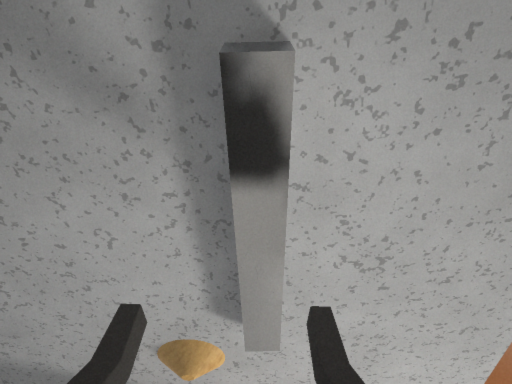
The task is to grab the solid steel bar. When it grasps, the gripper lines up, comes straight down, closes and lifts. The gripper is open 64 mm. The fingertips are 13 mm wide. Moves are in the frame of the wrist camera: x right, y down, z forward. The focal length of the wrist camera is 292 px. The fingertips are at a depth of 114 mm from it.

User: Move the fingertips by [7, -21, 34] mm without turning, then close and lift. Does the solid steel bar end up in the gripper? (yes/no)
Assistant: yes
